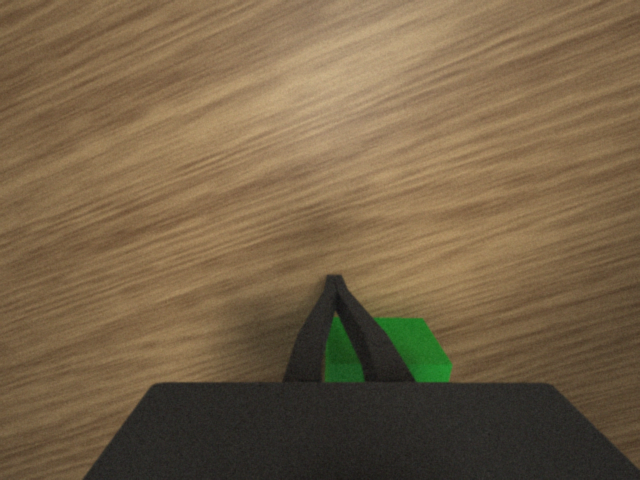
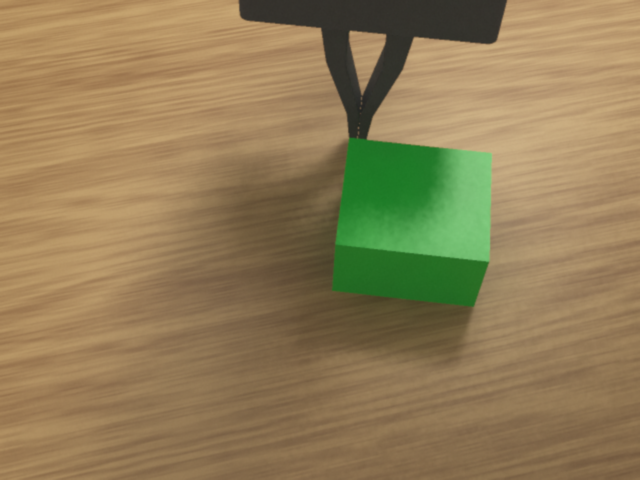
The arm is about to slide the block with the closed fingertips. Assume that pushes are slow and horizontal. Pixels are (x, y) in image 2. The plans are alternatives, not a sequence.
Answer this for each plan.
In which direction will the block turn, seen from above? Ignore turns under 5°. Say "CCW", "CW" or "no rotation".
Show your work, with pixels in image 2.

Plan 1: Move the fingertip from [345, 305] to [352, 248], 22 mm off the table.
Center of mass: [411, 222]
Looking along the push, its line passes 27 mm left of the center of mass.
Pushing on the left turns it clockwise.
Answer: CW

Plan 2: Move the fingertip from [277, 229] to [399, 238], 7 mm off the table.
Center of mass: [411, 222]
Looking along the push, its line passes 1 mm right of the center of mass.
That leaves almost no lever to turn it.
Answer: no rotation
